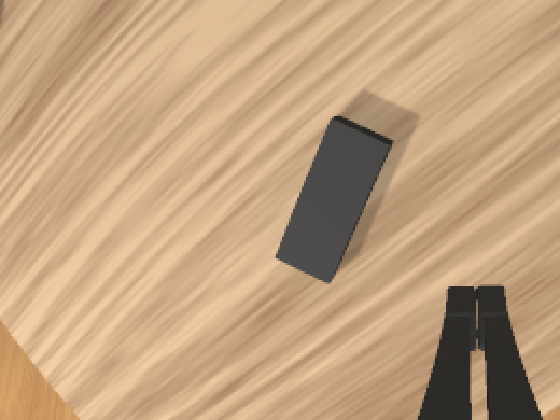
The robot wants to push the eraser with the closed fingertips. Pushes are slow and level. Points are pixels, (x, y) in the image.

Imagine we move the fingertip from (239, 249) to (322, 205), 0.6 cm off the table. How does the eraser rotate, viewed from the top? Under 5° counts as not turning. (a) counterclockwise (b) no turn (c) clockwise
a
